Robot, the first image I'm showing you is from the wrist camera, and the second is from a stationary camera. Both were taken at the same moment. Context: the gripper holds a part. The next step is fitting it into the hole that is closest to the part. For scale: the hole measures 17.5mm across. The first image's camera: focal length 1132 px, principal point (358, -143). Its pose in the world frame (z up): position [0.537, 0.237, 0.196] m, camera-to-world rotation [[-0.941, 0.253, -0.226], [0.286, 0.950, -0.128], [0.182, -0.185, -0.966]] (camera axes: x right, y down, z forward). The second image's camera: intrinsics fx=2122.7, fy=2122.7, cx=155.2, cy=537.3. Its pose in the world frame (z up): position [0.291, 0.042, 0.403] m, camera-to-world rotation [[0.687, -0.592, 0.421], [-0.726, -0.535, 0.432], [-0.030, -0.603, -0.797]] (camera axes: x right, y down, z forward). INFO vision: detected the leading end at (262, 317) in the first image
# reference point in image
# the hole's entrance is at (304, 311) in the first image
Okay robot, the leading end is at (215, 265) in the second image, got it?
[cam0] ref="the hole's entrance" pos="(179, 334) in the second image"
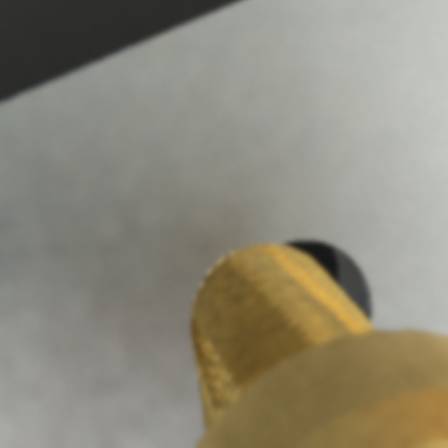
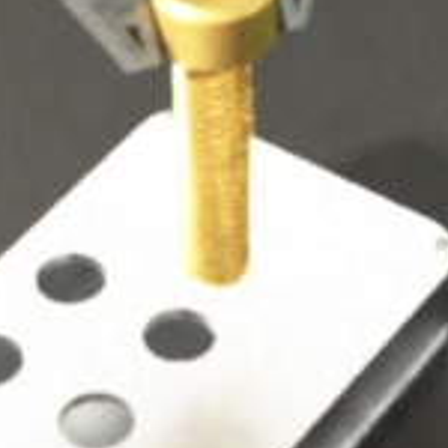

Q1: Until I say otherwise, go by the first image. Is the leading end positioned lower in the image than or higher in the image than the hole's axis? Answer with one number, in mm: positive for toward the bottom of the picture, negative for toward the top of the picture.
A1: -4

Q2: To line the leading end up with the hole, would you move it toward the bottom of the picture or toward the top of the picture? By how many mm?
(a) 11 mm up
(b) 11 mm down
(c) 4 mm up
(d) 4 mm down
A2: d

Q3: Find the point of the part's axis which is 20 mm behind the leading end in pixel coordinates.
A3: (284, 363)

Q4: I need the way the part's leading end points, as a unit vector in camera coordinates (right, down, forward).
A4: [-0.18, 0.19, 0.97]

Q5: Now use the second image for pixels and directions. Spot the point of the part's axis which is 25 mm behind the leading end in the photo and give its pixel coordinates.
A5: (214, 182)

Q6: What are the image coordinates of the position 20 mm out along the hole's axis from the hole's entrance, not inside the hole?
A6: (177, 273)

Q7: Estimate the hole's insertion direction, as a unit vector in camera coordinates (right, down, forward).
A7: [0.03, 0.60, 0.80]

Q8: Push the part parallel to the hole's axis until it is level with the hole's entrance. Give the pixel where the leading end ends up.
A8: (216, 332)

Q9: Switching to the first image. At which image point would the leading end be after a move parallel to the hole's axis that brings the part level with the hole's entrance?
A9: (245, 281)

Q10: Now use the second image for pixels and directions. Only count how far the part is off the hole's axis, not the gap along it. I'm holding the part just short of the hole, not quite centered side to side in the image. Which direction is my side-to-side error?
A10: Rightward.

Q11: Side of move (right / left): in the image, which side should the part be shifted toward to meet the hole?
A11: Left
